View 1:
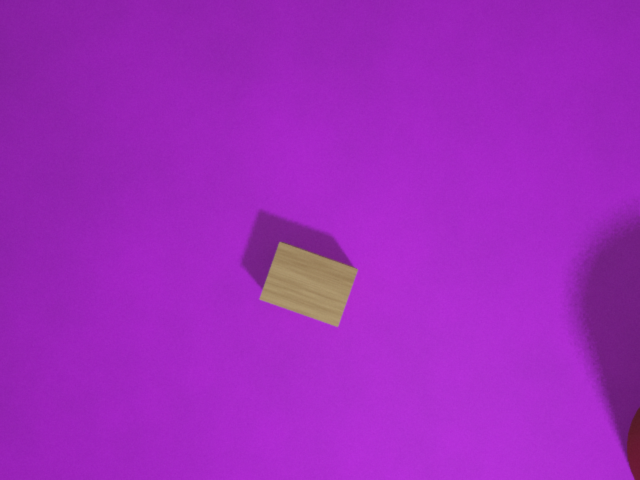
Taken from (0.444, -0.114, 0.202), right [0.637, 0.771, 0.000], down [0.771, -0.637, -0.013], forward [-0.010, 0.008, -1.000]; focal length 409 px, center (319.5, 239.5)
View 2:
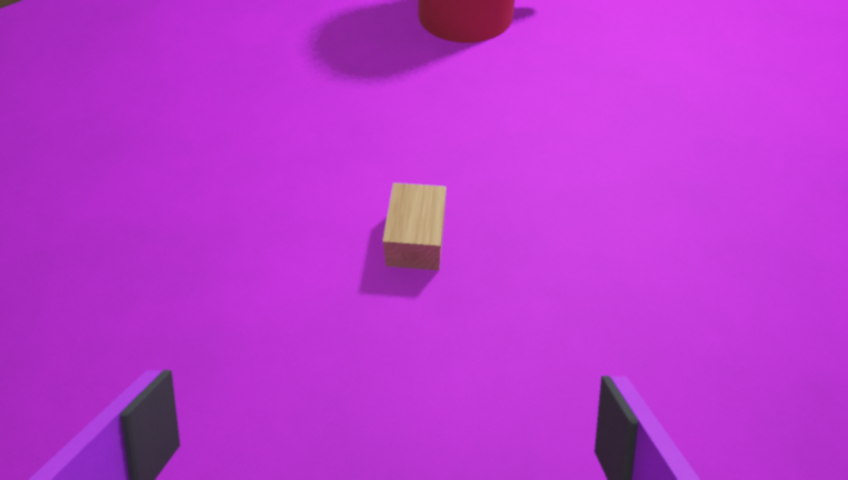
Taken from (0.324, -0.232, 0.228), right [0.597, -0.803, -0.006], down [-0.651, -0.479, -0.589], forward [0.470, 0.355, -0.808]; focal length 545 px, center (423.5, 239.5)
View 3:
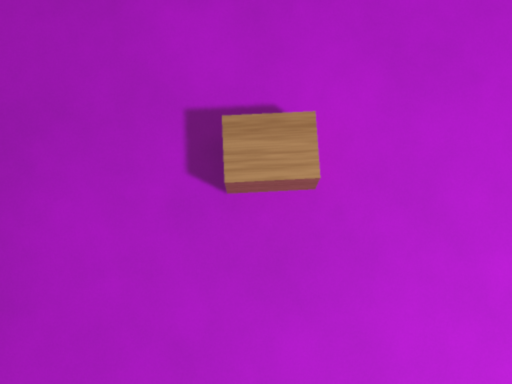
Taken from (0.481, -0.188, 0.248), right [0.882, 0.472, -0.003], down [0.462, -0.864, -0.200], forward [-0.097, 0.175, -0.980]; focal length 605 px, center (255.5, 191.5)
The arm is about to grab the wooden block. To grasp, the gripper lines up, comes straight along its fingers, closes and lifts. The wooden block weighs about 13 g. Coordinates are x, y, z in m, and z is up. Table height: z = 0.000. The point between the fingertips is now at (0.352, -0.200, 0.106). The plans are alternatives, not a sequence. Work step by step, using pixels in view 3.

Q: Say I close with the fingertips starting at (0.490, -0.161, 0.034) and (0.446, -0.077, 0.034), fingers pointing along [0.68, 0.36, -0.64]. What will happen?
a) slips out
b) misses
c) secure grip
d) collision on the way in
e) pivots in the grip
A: Open fingertips: (316, 260) and (313, 12)
Their height above the table: 0.034 m
Way in: clear.
Between the pads: nothing. They close 0.007 m to the side of it.
Answer: b

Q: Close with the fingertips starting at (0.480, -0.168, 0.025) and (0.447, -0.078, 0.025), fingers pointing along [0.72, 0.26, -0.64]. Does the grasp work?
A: Open fingertips: (282, 265) and (313, 28)
Their height above the table: 0.025 m
Way in: clear.
The fingers overlap it by 0.007 m from their tips.
Width at the pads: 0.028 m
Once gripped, the pads press on it about 15° from head-on.
Weight: about 13 g
Center of mass: (270, 153)
The pads can hold that.
Answer: Yes

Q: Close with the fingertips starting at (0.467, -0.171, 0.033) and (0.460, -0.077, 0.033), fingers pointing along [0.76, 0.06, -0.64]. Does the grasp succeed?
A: Open fingertips: (246, 255) and (347, 29)
Their height above the table: 0.033 m
Way in: clear.
Between the pads: nothing. They close 0.006 m to the side of it.
Answer: No

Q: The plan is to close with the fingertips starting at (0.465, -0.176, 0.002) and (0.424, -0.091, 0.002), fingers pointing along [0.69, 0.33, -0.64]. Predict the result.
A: Open fingertips: (238, 271) and (248, 52)
Their height above the table: 0.002 m
Way in: a finger hits the table at (209, 274).
Answer: A finger hits the table on the way in.
